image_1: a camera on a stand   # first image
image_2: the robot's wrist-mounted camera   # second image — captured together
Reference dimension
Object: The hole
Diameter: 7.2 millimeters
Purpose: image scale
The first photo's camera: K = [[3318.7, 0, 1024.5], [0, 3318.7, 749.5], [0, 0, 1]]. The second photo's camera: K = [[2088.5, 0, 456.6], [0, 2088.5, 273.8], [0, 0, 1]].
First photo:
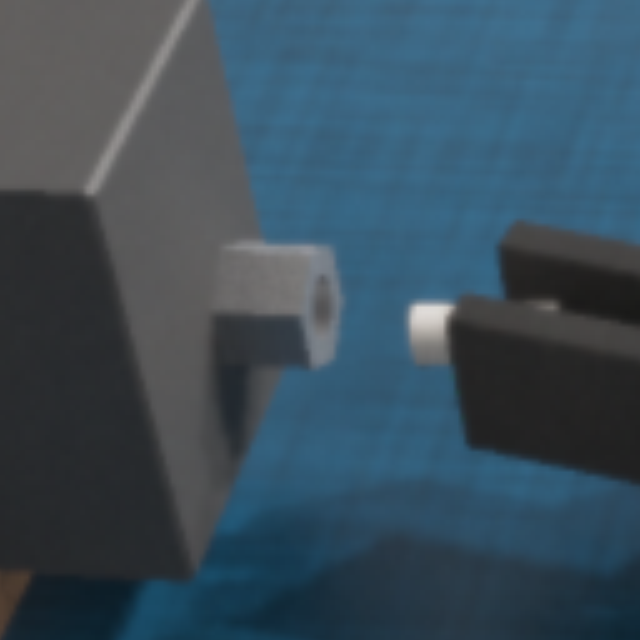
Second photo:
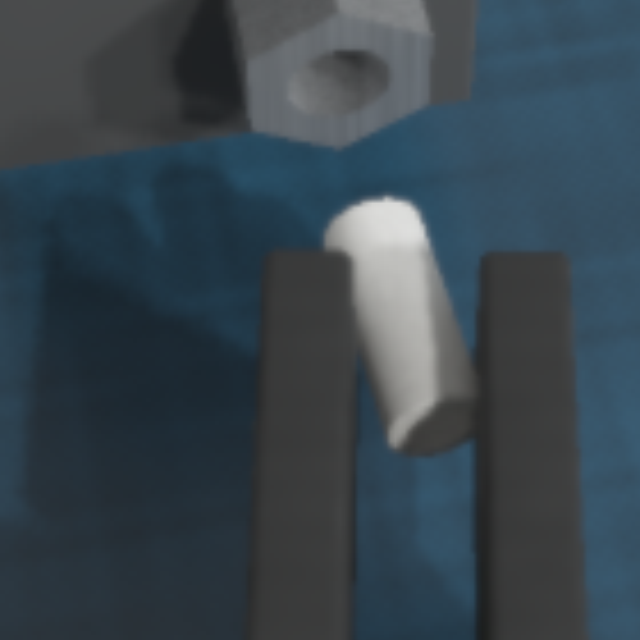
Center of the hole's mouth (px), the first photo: (322,307)
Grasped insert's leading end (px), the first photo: (418,336)
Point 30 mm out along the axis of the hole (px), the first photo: (585,321)
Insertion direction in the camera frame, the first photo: [-0.99, -0.06, 0.10]
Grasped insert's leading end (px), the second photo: (371,232)
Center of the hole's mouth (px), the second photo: (340,83)
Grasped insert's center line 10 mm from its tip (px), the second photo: (412,349)
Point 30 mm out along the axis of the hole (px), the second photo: (432,455)
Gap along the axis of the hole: 10.4 mm
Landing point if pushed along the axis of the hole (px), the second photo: (342,114)
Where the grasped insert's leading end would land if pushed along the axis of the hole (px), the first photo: (327,331)

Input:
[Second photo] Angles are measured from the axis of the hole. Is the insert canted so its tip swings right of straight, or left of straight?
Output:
Left

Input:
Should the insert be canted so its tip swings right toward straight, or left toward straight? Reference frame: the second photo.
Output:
Right

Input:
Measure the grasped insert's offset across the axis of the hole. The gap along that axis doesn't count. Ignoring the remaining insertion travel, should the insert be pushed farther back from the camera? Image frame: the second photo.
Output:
No.

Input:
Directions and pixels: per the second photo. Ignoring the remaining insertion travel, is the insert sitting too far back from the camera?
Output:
Yes.
